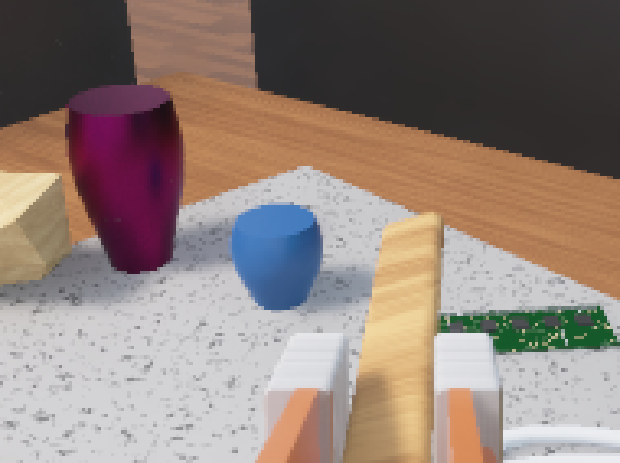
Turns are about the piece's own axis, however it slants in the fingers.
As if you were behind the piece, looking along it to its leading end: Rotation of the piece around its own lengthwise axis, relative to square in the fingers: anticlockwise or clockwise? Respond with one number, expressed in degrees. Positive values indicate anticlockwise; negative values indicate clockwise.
17
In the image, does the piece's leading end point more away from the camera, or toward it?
away
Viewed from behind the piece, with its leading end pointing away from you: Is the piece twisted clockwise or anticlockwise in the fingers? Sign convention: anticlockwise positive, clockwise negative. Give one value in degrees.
17
